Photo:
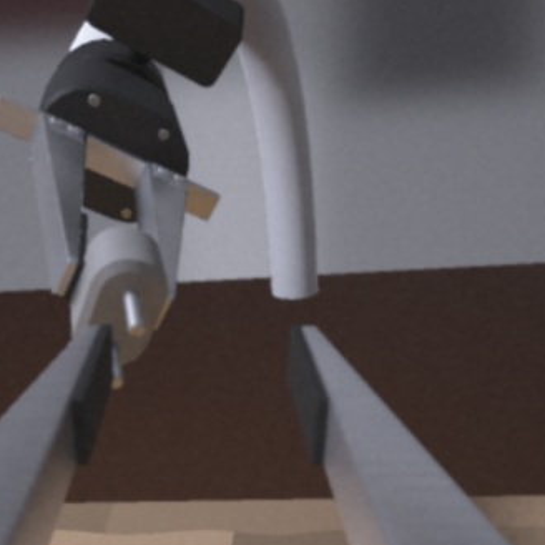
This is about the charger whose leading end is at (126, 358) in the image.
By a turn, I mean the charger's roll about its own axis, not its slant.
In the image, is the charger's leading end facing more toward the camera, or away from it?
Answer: toward
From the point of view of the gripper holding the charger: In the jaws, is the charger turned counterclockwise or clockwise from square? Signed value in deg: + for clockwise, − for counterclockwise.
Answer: 6
